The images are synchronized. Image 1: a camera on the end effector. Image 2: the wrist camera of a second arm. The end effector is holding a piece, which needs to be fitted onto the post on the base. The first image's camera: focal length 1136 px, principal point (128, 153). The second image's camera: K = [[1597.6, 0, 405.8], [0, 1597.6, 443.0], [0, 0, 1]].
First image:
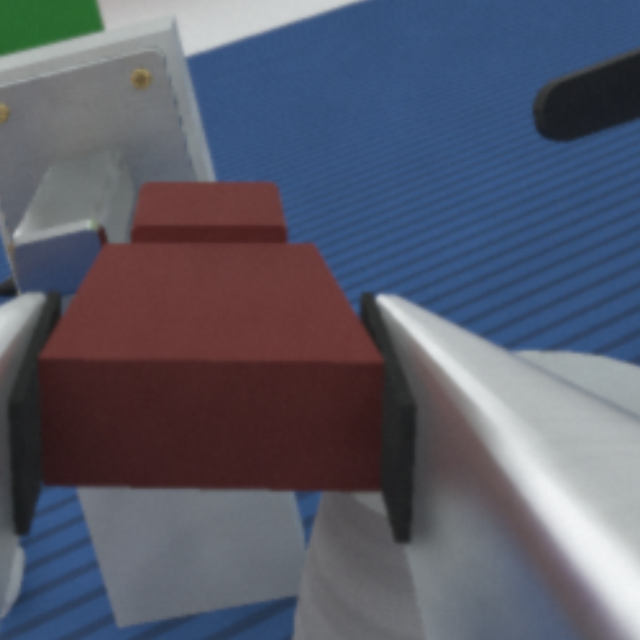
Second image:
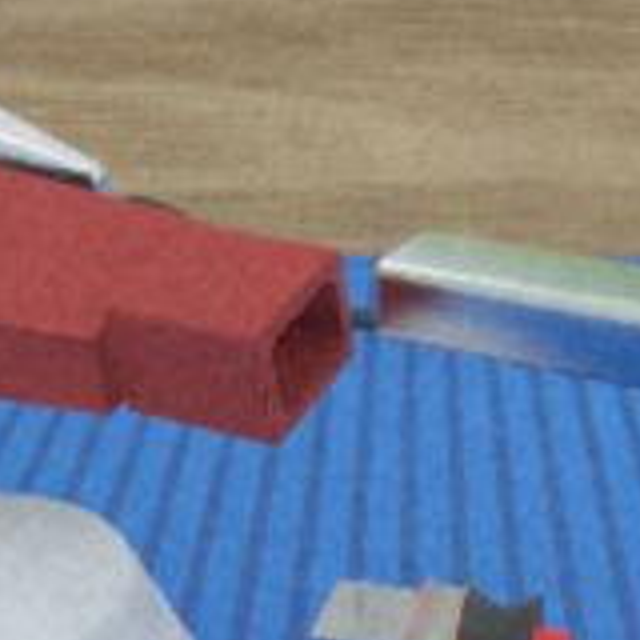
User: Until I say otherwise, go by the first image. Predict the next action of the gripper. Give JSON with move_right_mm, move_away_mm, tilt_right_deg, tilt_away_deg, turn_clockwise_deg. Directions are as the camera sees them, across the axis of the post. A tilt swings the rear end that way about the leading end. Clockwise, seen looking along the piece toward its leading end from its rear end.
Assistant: {"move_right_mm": -22.3, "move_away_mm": 9.8, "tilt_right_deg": 0, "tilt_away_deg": 0, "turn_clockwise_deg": -13}

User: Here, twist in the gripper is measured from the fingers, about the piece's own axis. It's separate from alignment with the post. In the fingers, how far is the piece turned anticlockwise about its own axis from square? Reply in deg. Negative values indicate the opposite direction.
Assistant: 0
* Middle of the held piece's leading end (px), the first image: (209, 233)
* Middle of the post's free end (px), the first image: (61, 263)
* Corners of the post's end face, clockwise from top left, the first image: (11, 246), (95, 227), (110, 281), (27, 299)
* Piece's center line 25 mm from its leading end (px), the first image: (209, 290)
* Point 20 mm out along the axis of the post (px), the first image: (43, 310)
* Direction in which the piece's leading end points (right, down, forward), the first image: [0.07, -0.25, 0.97]
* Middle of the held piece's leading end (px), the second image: (309, 347)
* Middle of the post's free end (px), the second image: (397, 282)
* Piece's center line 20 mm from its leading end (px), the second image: (176, 319)
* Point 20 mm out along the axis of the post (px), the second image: (273, 260)
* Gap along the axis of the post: 0.1 mm
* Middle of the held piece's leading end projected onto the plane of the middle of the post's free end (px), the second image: (310, 347)
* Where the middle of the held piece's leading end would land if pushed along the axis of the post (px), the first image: (209, 233)
